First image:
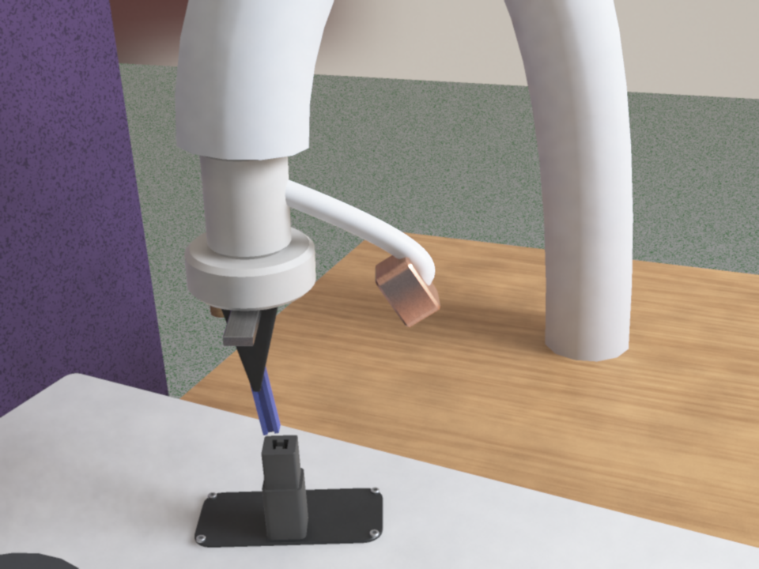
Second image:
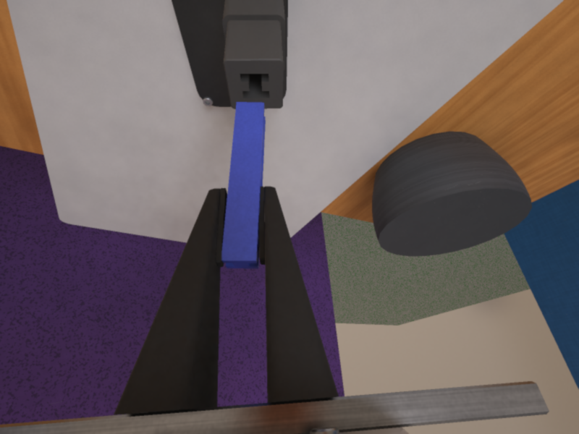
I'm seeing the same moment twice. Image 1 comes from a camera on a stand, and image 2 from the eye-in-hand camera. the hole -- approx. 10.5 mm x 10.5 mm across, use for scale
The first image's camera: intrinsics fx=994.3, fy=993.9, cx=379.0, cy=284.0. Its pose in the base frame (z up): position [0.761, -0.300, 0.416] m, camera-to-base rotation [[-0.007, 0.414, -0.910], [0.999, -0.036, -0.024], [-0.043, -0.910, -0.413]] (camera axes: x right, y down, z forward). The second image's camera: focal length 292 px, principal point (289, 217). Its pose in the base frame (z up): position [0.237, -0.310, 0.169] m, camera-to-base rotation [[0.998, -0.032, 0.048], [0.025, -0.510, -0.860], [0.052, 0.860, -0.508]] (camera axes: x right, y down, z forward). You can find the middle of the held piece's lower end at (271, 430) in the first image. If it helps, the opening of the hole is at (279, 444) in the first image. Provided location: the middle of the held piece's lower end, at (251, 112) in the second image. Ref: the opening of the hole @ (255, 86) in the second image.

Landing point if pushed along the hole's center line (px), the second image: (251, 96)
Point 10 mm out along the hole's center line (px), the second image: (255, 103)
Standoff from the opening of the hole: 9 mm
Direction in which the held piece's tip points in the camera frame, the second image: [0.01, -0.92, 0.38]
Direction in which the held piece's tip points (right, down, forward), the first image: [0.18, 0.92, 0.36]
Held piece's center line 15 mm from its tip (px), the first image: (266, 409)

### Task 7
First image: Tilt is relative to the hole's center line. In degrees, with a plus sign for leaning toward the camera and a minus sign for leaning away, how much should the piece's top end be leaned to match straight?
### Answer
+4°

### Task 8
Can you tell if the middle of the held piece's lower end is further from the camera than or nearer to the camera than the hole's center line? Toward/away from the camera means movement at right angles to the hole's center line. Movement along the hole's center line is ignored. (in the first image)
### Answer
Further
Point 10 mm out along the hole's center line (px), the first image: (278, 430)
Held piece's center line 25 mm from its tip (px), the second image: (247, 168)

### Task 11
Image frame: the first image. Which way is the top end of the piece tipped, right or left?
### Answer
It's tipped left.

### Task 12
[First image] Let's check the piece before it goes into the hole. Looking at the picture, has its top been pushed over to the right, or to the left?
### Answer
Left
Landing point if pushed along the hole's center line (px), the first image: (273, 443)

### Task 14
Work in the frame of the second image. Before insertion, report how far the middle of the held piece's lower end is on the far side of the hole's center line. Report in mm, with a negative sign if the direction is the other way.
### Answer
+4
